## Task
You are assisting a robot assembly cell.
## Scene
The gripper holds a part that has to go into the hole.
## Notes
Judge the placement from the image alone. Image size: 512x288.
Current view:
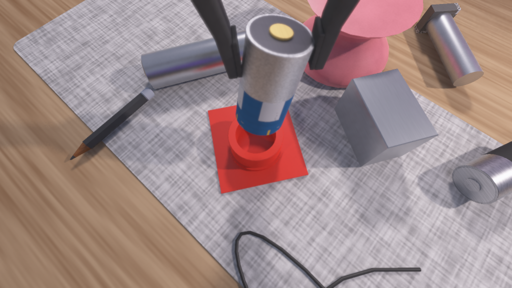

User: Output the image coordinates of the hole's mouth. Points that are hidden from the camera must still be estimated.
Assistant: (255, 134)
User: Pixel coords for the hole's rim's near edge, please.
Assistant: (255, 153)
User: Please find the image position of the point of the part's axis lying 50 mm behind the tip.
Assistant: (275, 53)
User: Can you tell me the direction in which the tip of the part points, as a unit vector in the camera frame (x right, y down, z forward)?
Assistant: [-0.15, 0.53, 0.84]
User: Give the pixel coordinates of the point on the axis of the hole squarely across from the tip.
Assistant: (255, 113)
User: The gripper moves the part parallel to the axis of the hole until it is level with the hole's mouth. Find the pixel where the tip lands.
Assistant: (259, 136)
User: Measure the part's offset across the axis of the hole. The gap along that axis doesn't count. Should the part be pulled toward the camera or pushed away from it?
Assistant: pushed
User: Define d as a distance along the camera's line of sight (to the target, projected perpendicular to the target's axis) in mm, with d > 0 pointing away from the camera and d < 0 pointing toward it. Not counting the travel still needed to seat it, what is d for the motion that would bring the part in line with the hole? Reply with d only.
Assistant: 2.0
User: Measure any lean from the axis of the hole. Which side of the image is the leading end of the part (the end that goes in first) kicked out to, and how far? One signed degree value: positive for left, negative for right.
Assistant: 9°
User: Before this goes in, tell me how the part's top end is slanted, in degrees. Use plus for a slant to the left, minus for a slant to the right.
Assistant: -9°
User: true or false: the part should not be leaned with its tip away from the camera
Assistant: false
